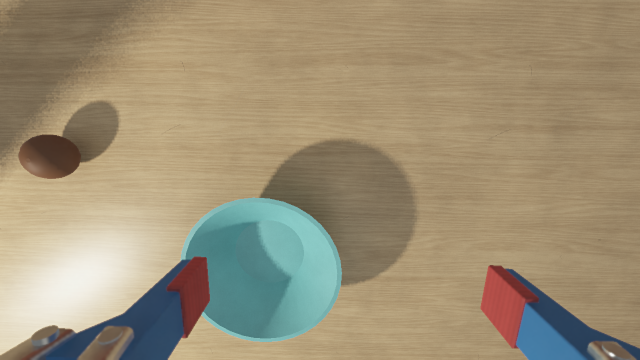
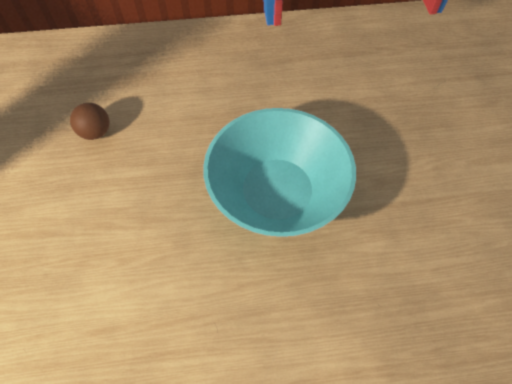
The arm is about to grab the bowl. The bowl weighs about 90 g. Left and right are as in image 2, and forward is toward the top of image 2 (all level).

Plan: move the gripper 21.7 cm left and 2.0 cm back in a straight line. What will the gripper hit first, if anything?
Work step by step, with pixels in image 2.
Path of the gripper's tip: (353, 11) to (32, 30)
Height above the table: 13.5 cm to 13.5 cm
Nothing is in the way.
Answer: Nothing
